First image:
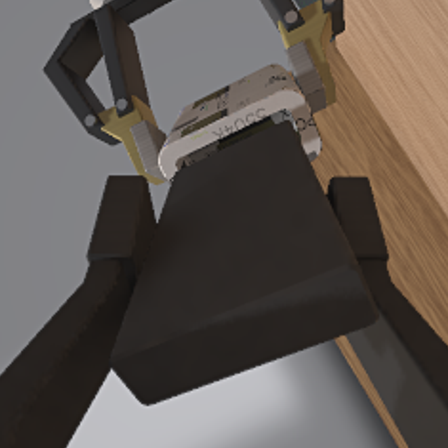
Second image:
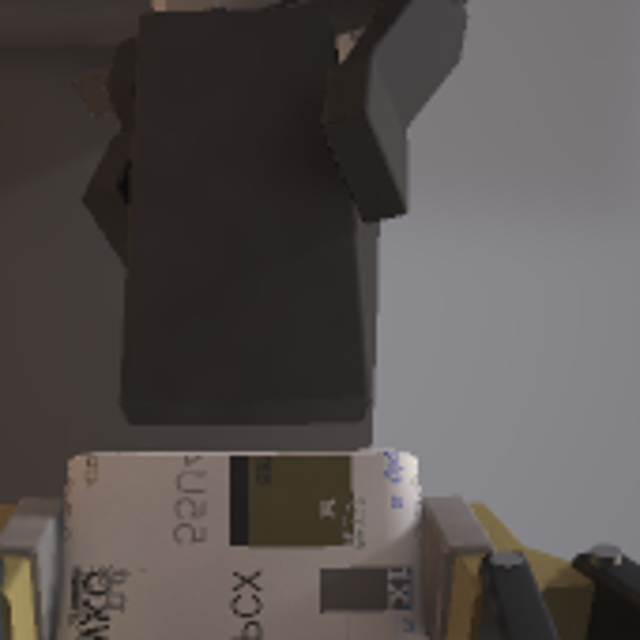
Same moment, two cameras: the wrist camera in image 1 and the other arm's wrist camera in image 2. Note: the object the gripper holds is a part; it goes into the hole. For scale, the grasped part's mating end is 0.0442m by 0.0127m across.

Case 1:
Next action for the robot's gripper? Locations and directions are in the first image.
It's lined up and straight, so guide it straight in.

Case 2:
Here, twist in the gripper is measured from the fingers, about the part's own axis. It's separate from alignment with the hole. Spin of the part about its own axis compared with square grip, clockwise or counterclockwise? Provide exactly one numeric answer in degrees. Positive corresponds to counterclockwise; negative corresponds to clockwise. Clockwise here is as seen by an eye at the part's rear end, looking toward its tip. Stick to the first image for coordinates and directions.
+26
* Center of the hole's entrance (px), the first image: (237, 152)
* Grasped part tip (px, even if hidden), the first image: (237, 162)
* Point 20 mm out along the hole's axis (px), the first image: (238, 170)
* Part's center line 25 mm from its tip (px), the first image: (237, 188)
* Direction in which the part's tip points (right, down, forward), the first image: [-0.02, -0.47, 0.88]
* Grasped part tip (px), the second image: (245, 415)
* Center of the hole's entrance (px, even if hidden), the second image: (244, 473)
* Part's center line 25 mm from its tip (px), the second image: (244, 289)
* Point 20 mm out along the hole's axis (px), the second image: (244, 367)
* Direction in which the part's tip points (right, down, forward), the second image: [-0.03, 0.88, -0.48]
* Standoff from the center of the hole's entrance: 10.7 mm
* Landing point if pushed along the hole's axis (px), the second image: (245, 473)
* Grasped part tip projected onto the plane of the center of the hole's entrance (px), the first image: (237, 152)
